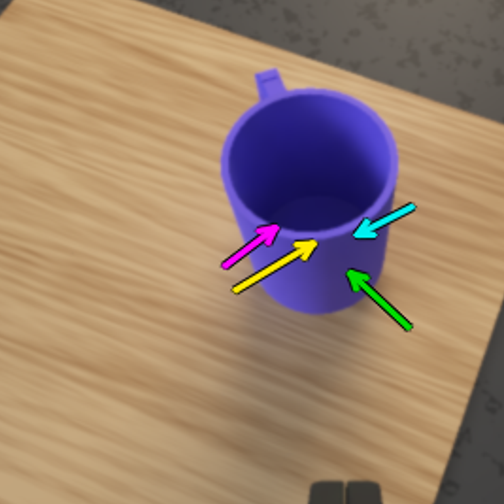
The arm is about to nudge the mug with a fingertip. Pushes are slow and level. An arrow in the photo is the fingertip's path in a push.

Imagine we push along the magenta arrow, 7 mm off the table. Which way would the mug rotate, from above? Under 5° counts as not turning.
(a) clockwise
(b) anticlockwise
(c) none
a
